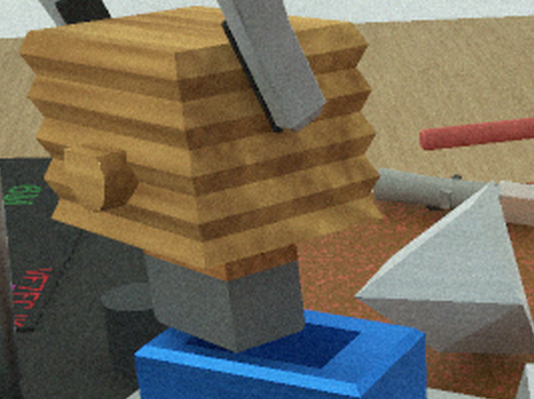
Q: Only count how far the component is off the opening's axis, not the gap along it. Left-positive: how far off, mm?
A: 8.9 mm

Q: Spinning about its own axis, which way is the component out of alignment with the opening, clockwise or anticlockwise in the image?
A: It's out clockwise.

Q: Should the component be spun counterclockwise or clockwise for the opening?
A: Counterclockwise

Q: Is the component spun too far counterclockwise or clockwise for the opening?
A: Clockwise

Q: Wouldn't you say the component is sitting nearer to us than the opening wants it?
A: No

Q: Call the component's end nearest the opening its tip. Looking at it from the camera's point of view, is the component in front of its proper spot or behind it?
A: behind

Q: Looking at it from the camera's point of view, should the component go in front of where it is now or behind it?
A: front

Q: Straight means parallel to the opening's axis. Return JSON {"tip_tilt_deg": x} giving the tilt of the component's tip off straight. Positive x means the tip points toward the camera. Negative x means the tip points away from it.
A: {"tip_tilt_deg": 5.4}

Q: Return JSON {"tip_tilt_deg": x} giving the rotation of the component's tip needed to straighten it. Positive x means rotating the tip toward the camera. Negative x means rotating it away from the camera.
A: {"tip_tilt_deg": -5.4}

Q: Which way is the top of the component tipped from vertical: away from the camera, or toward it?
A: away

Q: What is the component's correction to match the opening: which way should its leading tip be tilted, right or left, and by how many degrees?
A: Left, 2.0 degrees

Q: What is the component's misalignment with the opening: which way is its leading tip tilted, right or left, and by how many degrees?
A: Right, 2.0 degrees

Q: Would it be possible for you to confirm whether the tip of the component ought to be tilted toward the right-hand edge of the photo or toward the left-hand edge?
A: It ought to be tilted toward the left-hand edge.
